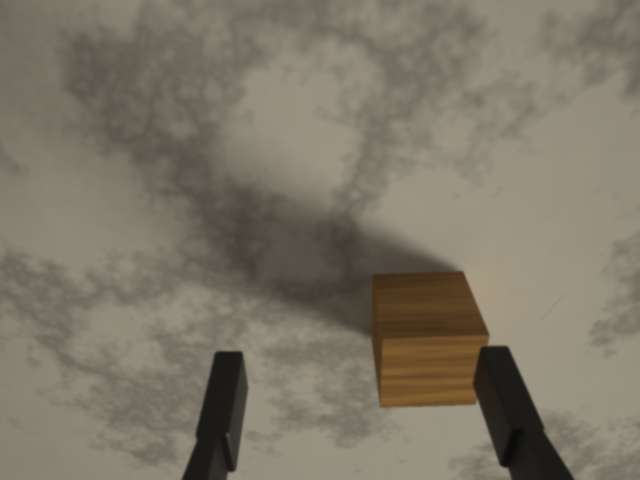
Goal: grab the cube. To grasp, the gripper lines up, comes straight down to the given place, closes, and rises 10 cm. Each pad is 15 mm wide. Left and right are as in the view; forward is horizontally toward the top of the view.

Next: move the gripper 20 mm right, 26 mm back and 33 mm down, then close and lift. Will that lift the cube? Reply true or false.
true
